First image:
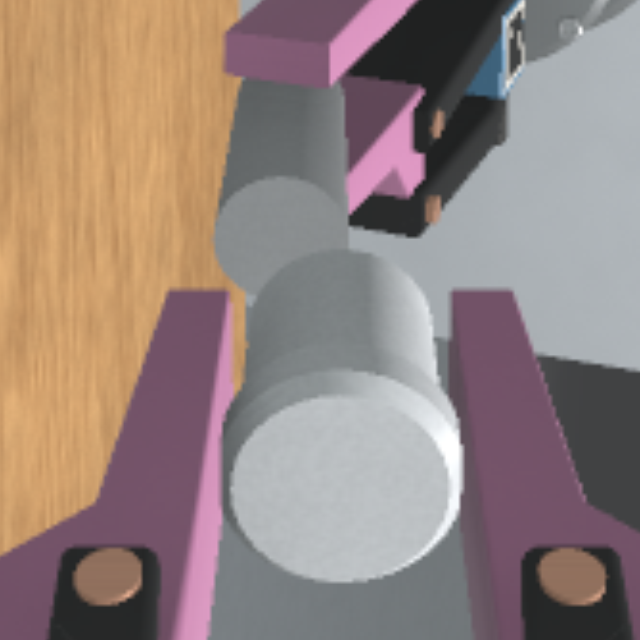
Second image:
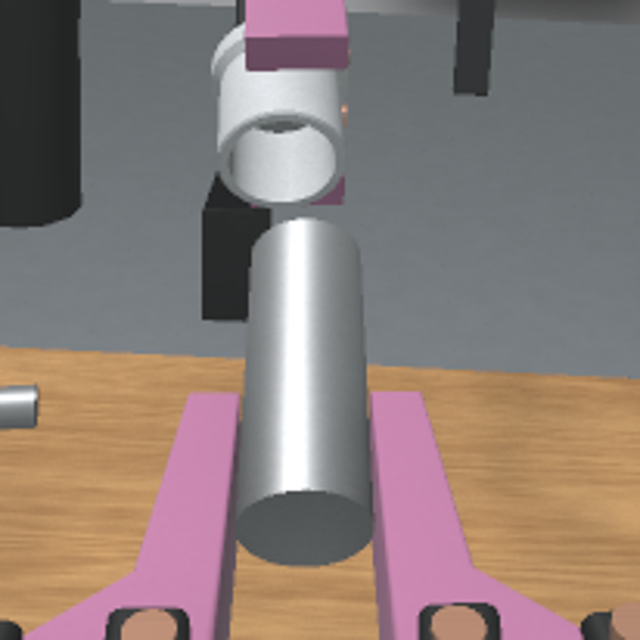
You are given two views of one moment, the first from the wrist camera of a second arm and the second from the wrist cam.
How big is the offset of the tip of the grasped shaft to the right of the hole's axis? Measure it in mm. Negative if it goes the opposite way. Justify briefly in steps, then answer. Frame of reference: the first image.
Tip at (281, 239), hole at (340, 328)
Gap along the axis ≈ 12.7 mm
Pushed straight in, it lands at (276, 303)
Its miss has a component of 65.3 px left
Scale that way ≈ 9.58 px/mm
Offset = 65.3 / 9.58 = 6.8 mm
=> -6.8
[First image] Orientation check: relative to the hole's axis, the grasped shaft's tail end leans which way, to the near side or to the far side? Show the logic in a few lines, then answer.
Tip at (281, 239)
30 mm back along its center line: (288, 132)
If it were straight, that would be at (290, 123)
The difference has a component of 8.8 px to the far side
At about 6.78 px/mm, that's 8.8 / 6.78 = 1.3 mm
Its tail end leans asin(1.3 / 30) = 2° that way, so its tip points to the near side
=> far side
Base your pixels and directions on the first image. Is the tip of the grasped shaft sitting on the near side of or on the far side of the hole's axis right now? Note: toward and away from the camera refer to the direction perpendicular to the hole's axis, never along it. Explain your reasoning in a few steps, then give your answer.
The first image: tip at (281, 239), hole at (340, 328)
The second image: tip at (306, 258), hole at (282, 162)
Let g be the gap along the axis, d the offset away from the first image's camera, and s the offset to the right in the first image
s ≈ -6.8 mm
In the first image it looks 9.5 mm out along the axis: 0.56 g - 0.83 d - 0.03 s = 9.5
In the second image it looks 13.4 mm out along the axis: 0.66 g + 0.02 d - 0.75 s = 13.4
Solving: g = 12.7 mm, d = -2.7 mm
=> near side
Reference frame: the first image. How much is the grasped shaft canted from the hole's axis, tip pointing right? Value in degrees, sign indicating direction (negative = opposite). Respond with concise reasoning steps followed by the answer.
Tip at (281, 239)
30 mm back along its center line: (288, 132)
If it were straight, that would be at (290, 123)
The difference has a component of 1.9 px left
At about 7.41 px/mm, that's 1.9 / 7.41 = 0.3 mm
Its tail end leans asin(0.3 / 30) = 1° that way, so its tip points right
=> 1
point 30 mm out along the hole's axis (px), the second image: (287, 324)
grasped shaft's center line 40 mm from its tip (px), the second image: (304, 530)
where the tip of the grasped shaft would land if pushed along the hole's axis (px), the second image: (302, 196)
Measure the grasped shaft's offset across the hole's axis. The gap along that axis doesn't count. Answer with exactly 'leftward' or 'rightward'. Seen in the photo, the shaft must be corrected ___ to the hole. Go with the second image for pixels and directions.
leftward
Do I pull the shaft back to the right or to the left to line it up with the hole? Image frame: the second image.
left
